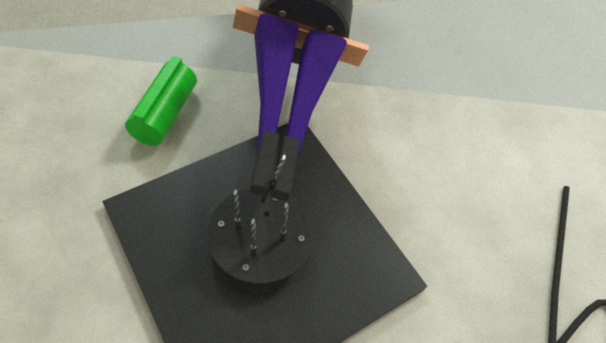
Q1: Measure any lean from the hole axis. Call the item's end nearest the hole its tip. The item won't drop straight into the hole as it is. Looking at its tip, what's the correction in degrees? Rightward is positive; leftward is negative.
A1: +11°
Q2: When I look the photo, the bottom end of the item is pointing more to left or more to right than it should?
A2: left
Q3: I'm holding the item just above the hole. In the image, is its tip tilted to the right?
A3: No
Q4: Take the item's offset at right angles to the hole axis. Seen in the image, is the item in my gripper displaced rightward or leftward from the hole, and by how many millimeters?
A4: Leftward, 3 mm
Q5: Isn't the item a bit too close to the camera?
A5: No
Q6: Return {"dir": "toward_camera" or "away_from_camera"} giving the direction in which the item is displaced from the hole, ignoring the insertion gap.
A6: {"dir": "away_from_camera"}
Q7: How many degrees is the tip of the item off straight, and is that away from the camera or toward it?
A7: 5°, away from the camera
